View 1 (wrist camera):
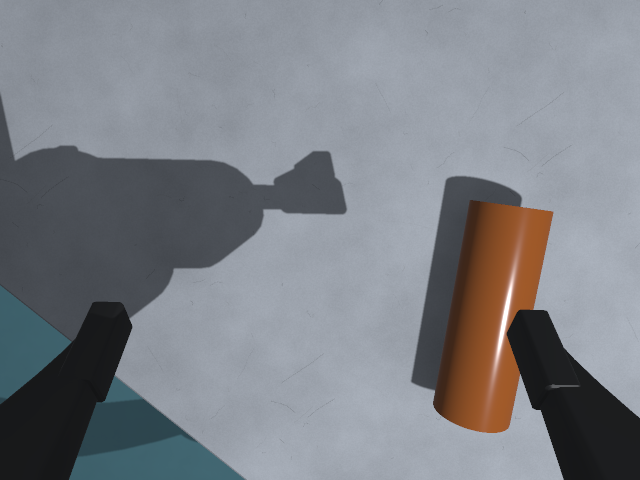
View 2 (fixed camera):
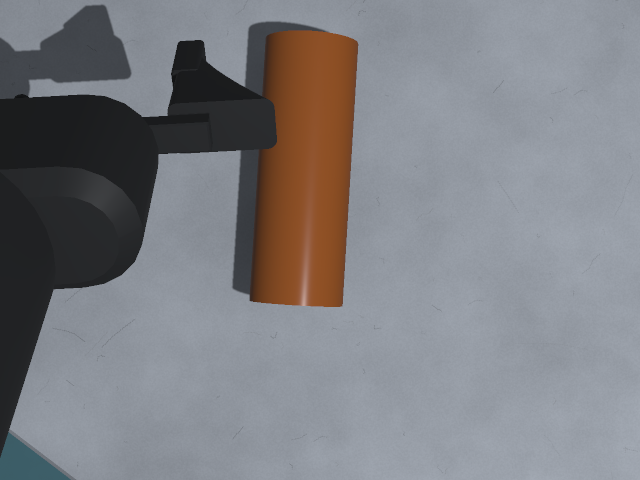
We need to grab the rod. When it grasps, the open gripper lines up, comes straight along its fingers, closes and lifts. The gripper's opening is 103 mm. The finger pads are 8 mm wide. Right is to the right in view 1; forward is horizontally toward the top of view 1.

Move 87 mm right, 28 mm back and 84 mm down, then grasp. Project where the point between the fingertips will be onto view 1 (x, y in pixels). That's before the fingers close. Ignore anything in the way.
[507, 322]

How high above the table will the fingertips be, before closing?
40 mm

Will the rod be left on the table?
Yes
